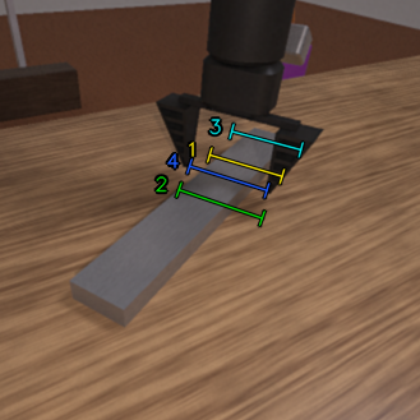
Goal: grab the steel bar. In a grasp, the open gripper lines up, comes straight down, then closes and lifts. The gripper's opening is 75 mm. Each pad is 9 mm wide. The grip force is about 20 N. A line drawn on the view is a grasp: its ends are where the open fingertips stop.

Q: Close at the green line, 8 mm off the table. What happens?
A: It's held firmly, and lifts cleanly.
